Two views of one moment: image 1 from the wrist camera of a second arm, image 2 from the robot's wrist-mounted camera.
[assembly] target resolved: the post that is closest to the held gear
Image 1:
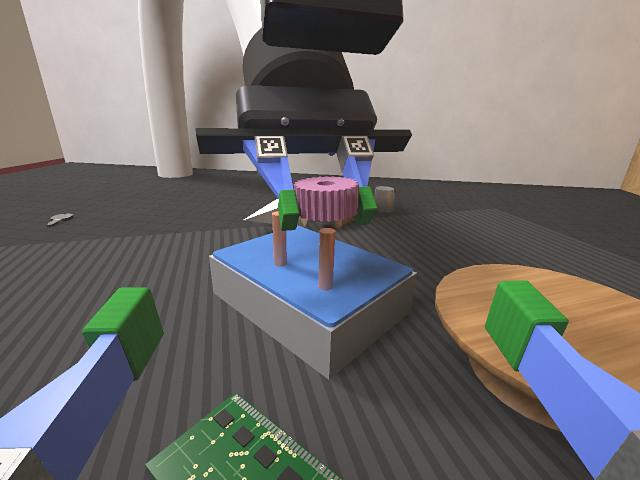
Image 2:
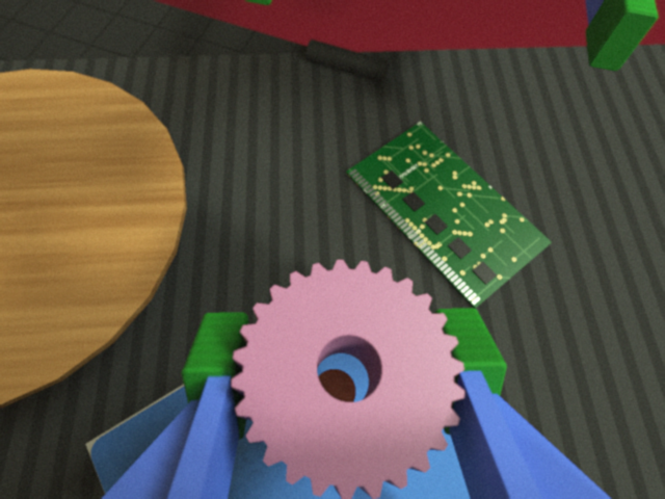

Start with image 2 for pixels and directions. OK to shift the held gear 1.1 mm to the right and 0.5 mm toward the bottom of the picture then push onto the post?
No. That move goes the wrong way. Tilt the held gear's rear end 3° to the left, pivoting on its leading end. Move the held gear 1.1 mm to the left and 0.5 mm toward the bottom of the picture. Then guide it straight on.
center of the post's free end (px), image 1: [327, 230]
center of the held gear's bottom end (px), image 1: [326, 211]
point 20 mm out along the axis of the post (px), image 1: [328, 196]
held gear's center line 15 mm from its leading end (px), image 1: [326, 184]
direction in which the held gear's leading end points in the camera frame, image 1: [0.02, 0.92, 0.39]
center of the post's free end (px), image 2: [334, 391]
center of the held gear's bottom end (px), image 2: [341, 380]
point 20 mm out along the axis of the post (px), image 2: [336, 377]
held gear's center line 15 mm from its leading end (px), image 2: [349, 368]
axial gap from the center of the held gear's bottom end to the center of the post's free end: 12.1 mm
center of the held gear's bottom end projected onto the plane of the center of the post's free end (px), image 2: [339, 388]
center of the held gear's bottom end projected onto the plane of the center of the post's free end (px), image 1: [325, 231]
